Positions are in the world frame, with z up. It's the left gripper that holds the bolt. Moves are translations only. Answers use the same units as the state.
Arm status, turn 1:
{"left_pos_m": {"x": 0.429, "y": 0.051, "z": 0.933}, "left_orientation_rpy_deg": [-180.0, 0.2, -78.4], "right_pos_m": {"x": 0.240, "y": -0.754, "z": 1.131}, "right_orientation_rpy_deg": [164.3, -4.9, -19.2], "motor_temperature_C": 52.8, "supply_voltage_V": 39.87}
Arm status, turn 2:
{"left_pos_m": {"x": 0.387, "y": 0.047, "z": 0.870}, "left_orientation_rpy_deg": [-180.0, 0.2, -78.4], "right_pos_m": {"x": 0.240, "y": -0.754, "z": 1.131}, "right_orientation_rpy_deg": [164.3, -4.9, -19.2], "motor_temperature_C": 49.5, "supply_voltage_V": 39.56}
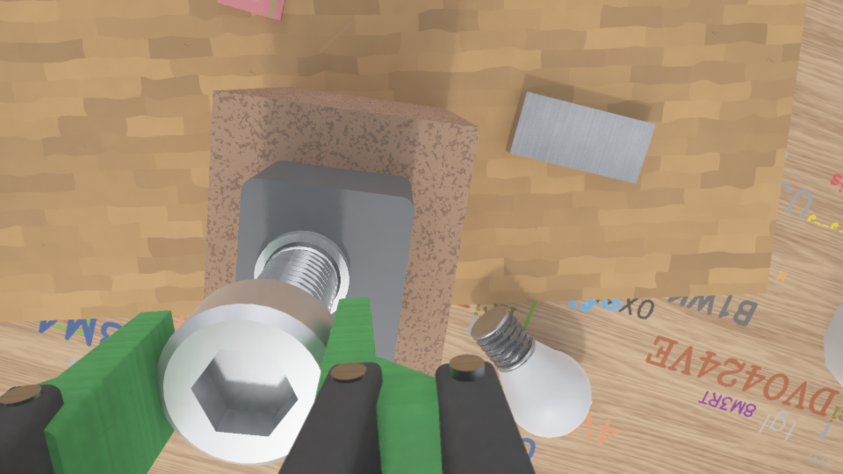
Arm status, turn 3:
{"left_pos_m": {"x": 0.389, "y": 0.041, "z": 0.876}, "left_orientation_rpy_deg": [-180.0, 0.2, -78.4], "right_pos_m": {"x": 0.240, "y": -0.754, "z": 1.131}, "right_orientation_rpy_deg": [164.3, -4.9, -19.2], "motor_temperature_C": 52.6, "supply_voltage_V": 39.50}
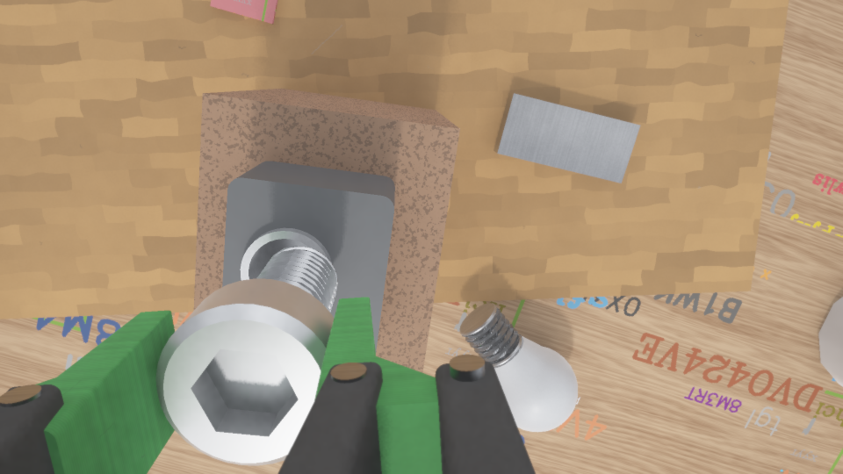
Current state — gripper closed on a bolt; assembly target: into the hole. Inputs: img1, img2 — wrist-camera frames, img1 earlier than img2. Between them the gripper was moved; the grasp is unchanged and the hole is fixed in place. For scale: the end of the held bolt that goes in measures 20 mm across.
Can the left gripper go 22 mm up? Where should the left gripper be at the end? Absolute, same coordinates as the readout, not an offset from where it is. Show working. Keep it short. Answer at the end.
Now at {"x": 0.389, "y": 0.041, "z": 0.876}
Move by {"x": 0.000, "y": 0.000, "z": 0.022}
x: 0.389 + 0.000 = 0.389
y: 0.041 + 0.000 = 0.041
z: 0.876 + 0.022 = 0.898
Answer: {"x": 0.389, "y": 0.041, "z": 0.898}
